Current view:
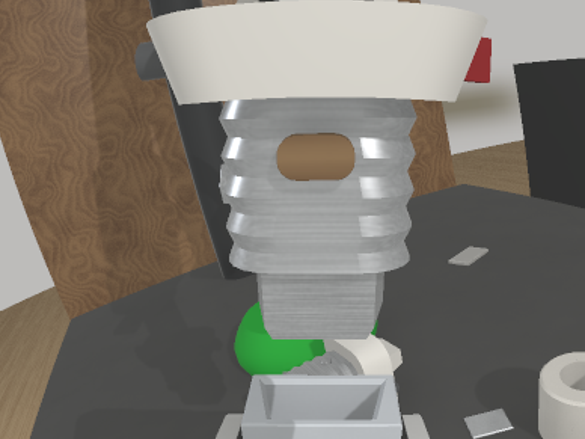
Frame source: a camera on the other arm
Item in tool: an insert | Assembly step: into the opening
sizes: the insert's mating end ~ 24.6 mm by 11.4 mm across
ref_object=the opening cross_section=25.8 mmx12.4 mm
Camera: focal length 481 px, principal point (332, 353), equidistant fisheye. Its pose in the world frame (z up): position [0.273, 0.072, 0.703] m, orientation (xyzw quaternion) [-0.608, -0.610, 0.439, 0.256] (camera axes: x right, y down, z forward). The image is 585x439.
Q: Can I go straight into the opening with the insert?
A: Yes. It's lined up and straight, so slide it straight in.
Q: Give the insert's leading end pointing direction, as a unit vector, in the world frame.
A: [0.00, -0.22, -0.97]
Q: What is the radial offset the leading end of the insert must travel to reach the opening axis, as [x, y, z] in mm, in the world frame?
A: [0.0, 0.2, 0.0]
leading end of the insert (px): (320, 326)
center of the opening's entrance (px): (322, 397)
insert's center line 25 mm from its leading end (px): (318, 195)
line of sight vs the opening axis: 53 deg
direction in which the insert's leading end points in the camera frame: [0.00, 0.85, 0.52]
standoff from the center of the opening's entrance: 16.9 mm
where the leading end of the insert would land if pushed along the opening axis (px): (321, 398)
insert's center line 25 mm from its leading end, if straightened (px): (318, 195)
